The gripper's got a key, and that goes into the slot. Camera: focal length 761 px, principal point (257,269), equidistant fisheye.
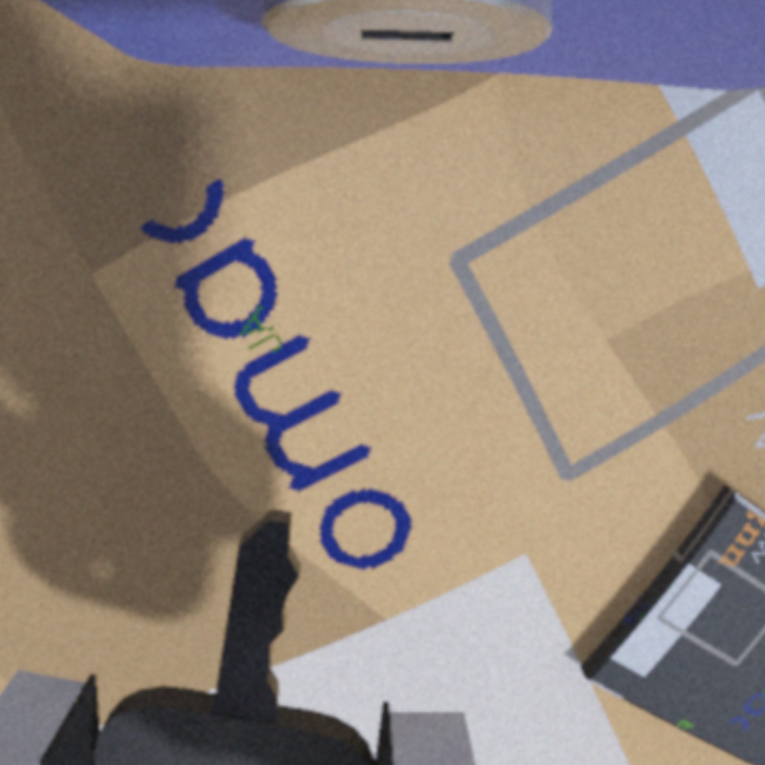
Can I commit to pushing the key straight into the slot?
No. Tilt the key's tail end 6.4° right, pivoting on its tip. Turn it 3.1° counterclockwise, as seen from its tail end. Move the key 8.2 mm right and 7.1 mm towards the camera. Then slide it straight in.
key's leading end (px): (280,515)
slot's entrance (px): (406,35)
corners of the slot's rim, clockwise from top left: (360,28), (454,31), (451,41), (361,38)
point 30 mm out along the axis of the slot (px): (390,454)
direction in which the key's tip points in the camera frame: [0.14, -0.99, -0.07]
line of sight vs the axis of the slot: 75.8°
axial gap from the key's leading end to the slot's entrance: 38.1 mm
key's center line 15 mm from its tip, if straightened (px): (273,663)
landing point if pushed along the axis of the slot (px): (297,53)
